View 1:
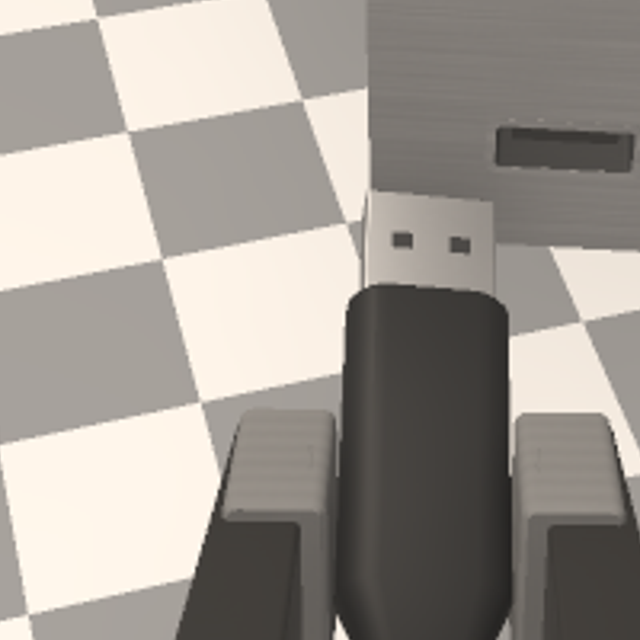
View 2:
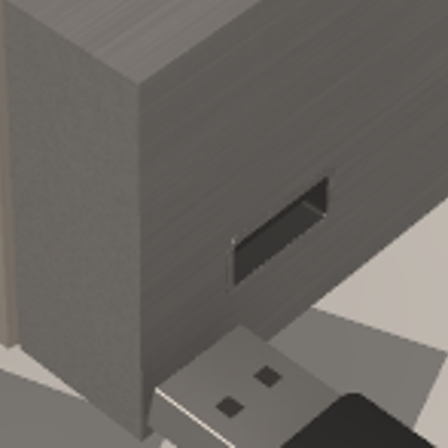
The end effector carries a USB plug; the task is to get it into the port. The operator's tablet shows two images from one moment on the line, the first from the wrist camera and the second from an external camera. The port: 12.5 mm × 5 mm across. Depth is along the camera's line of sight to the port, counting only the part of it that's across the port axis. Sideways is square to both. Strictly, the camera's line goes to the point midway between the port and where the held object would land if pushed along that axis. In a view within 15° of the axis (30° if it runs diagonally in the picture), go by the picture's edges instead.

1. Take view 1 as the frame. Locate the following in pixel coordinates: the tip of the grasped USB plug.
[428, 209]
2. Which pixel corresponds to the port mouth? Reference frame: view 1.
[564, 149]
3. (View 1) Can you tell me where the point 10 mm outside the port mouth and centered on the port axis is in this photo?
[562, 229]
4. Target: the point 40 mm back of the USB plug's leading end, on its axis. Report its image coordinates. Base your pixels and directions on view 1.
[423, 590]
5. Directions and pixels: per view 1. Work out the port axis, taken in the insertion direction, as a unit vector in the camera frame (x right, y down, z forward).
[0.06, -0.79, 0.62]
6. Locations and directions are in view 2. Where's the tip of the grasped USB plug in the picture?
[193, 372]
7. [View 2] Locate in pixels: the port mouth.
[280, 230]
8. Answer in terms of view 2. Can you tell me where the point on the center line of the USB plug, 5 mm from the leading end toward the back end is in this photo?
[238, 405]
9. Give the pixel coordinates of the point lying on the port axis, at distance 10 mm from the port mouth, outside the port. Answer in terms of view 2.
[370, 289]
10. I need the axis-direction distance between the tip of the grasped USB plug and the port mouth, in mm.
0.9 mm
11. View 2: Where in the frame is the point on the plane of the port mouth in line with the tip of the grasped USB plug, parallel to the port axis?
[185, 367]
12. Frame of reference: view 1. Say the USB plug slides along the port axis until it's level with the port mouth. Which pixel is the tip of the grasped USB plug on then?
[428, 202]
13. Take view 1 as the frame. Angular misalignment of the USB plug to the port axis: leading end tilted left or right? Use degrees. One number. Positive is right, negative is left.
-3
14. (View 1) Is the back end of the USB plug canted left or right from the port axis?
right
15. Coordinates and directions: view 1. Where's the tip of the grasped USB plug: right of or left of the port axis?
left
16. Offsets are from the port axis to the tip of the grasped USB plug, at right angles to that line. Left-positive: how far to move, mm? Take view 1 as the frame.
-12.2 mm
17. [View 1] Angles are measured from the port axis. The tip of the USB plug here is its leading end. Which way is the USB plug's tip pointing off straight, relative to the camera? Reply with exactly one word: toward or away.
toward
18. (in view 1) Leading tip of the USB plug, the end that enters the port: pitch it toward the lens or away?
Away
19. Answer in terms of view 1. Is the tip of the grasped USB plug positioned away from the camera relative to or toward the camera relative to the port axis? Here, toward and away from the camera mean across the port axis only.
away
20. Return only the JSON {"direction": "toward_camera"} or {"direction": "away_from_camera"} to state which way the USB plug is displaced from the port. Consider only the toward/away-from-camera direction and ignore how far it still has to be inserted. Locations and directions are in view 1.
{"direction": "away_from_camera"}
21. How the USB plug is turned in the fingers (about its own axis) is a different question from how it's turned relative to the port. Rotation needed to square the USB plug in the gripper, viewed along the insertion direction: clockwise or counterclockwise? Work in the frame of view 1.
Counterclockwise
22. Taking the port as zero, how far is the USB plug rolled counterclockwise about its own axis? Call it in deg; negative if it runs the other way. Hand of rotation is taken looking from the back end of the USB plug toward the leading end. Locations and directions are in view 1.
-7
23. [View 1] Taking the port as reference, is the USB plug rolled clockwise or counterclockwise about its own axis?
clockwise
